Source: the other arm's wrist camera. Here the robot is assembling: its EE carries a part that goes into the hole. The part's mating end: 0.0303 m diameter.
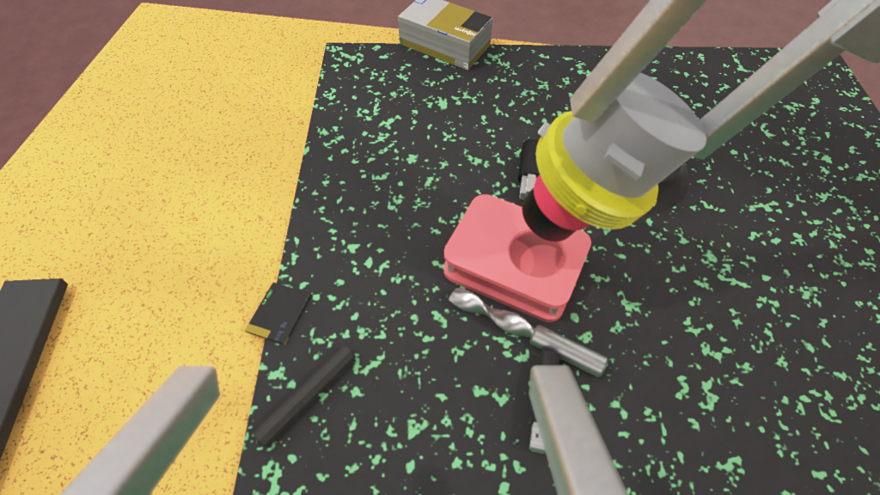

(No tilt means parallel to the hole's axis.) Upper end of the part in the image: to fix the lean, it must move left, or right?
left
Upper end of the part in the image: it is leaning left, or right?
right
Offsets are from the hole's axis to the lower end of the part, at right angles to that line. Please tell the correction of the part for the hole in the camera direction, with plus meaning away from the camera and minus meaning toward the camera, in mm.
-2 mm
